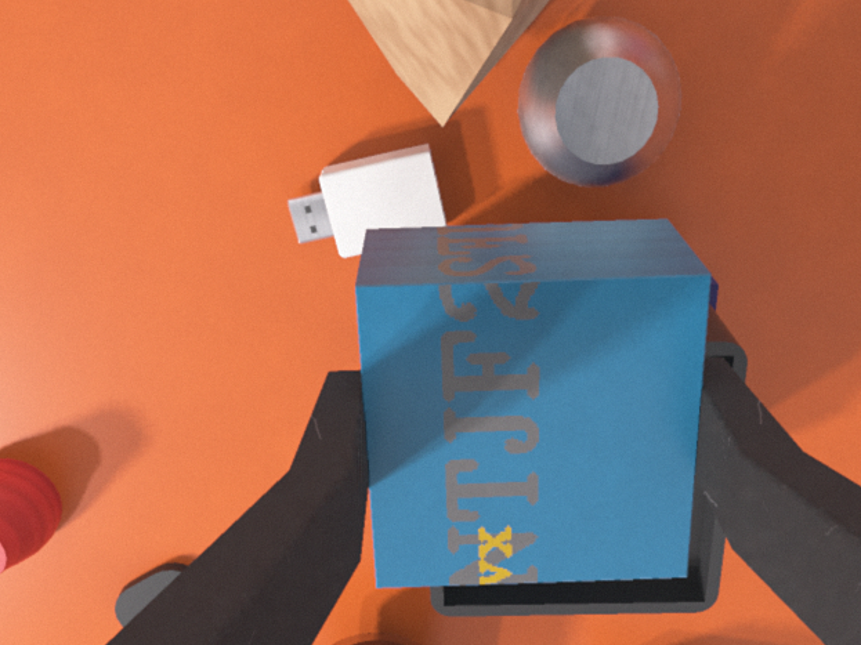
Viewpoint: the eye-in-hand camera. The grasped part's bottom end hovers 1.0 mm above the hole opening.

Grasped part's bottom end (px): (517, 364)
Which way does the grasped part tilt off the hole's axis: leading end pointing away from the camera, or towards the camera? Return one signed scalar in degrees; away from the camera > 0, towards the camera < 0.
0
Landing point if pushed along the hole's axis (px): (516, 362)
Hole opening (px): (580, 487)
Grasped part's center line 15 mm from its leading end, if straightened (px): (525, 404)
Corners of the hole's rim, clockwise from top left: (441, 358), (734, 355), (705, 602), (443, 606)
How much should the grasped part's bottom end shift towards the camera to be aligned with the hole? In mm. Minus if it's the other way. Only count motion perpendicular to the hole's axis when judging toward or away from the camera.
-23
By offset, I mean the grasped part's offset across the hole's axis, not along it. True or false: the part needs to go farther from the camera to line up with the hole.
True
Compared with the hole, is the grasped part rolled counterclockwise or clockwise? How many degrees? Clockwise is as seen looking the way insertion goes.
1 deg counterclockwise
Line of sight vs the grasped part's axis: 21 deg
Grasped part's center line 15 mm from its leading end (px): (525, 404)
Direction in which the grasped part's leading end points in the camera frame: [-0.03, -0.46, 0.89]
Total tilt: 0 deg
